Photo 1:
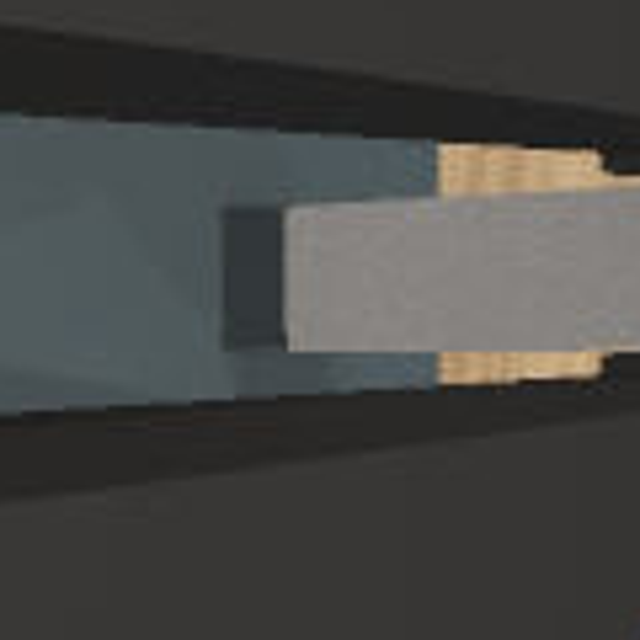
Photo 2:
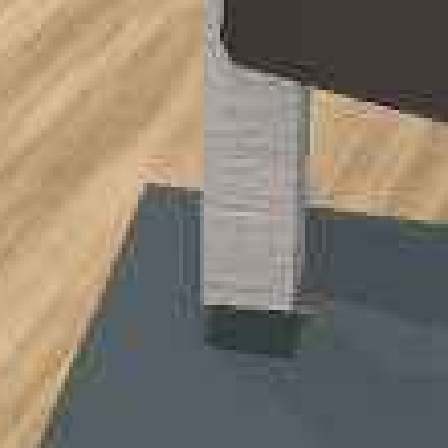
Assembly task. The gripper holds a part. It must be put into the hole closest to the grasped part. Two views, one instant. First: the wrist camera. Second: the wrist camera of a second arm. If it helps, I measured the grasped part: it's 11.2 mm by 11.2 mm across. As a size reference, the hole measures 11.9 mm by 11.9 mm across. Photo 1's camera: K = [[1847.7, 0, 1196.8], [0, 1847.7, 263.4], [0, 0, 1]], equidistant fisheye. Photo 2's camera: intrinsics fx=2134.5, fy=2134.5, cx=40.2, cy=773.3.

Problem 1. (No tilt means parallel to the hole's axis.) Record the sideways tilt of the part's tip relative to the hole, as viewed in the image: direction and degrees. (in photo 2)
Right, 4°
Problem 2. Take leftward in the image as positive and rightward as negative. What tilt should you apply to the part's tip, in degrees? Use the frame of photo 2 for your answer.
4°
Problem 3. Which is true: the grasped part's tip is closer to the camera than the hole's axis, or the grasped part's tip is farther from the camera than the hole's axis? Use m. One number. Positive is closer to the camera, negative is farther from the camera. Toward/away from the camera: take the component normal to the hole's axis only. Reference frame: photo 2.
-0.0001
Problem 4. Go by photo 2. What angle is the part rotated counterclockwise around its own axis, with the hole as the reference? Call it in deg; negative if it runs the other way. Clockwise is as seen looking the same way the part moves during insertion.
0
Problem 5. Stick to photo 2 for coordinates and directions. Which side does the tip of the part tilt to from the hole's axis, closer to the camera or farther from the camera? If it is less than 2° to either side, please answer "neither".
neither
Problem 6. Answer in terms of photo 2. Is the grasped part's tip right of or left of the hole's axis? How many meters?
Left, 0.0007 m
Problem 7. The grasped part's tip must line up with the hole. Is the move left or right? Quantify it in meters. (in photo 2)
Right, 0.0007 m
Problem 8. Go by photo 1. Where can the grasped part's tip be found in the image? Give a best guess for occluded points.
(332, 279)
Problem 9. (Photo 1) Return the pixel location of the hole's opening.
(276, 278)
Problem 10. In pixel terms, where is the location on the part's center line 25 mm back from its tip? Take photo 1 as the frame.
(582, 271)
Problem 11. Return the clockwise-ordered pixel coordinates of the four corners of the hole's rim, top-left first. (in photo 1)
(222, 203), (327, 207), (327, 349), (222, 354)
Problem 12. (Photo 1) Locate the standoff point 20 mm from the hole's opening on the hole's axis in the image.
(450, 279)
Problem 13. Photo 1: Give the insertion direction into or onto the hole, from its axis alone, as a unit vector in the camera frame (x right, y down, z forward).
[-0.94, 0.00, 0.33]
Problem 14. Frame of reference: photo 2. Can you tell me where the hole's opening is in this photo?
(254, 327)
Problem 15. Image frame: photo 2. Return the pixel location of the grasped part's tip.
(253, 283)
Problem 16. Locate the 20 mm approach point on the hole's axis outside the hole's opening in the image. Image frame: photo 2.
(270, 181)
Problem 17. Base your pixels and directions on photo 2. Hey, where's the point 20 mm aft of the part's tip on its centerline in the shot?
(256, 134)
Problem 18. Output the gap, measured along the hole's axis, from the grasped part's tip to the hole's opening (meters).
0.0061 m
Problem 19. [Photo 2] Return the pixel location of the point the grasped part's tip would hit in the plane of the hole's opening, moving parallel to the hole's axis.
(248, 326)
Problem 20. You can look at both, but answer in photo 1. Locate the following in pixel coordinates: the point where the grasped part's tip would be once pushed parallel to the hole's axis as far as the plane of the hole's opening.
(282, 279)
